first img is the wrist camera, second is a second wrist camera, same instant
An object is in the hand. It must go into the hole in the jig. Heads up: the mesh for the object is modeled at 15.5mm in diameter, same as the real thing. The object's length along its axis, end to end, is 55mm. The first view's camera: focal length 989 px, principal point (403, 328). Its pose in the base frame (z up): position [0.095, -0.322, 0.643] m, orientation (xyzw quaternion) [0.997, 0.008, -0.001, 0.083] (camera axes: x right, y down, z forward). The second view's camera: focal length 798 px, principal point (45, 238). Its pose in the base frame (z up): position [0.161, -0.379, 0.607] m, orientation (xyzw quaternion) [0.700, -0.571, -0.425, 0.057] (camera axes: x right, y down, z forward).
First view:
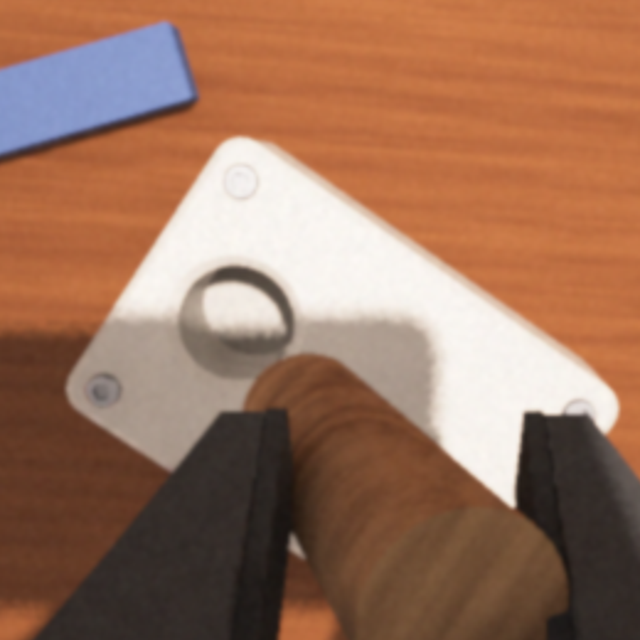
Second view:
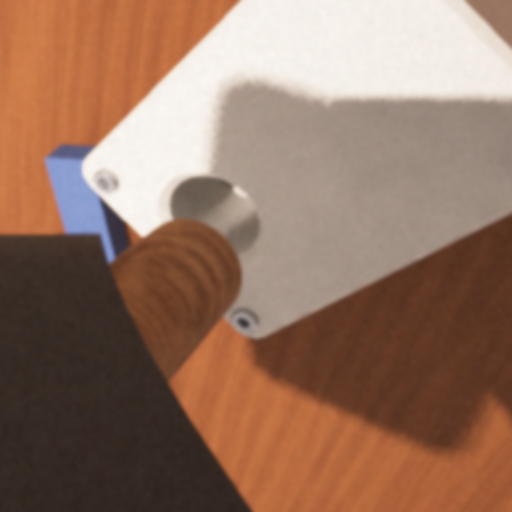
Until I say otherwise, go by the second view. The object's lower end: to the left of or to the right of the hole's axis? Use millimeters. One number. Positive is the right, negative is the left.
1.8

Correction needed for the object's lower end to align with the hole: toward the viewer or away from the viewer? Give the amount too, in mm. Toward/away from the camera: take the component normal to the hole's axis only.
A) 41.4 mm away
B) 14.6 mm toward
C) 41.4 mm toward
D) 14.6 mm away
D

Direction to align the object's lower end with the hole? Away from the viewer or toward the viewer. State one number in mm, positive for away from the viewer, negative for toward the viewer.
14.6

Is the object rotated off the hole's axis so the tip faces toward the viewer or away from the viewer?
Away

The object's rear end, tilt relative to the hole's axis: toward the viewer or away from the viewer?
Toward
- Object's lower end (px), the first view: (306, 416)
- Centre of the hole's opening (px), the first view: (234, 324)
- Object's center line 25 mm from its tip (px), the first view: (357, 480)
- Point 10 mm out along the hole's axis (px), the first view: (221, 336)
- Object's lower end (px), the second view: (188, 270)
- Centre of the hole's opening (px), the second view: (209, 221)
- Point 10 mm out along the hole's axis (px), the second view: (186, 254)
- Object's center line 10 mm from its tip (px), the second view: (161, 297)
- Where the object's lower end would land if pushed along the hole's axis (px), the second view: (257, 173)
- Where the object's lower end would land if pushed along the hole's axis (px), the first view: (324, 370)

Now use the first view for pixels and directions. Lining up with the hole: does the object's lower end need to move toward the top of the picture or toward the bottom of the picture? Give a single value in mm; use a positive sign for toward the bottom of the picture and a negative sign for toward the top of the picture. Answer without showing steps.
-6.8

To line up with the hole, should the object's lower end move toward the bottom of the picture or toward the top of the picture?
Up

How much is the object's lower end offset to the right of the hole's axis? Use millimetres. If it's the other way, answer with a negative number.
13.0

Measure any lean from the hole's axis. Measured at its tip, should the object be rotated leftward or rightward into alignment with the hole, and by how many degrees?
Rightward, 17°
